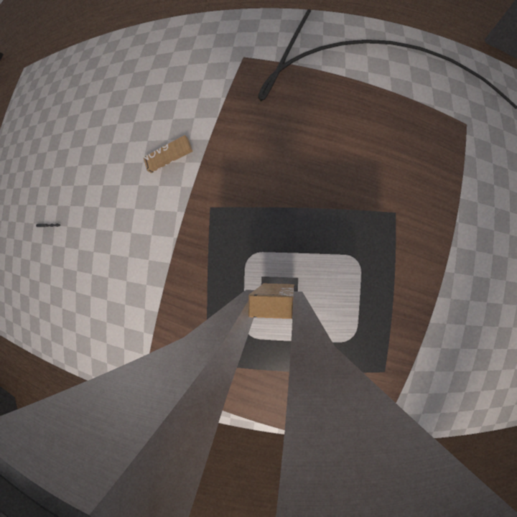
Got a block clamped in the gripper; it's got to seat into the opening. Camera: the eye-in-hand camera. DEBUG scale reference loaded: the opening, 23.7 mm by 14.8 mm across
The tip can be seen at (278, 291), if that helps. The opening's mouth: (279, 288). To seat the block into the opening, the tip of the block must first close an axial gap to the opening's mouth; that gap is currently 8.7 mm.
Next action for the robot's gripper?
It's lined up and straight, so slide it straight in.
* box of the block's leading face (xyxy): [264, 284, 293, 299]
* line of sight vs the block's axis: 8 degrees
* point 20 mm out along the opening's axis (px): (277, 292)
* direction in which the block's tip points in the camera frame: [0.12, -0.01, 0.99]
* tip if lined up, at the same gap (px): (278, 290)
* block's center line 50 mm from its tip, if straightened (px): (271, 305)
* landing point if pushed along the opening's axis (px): (279, 290)
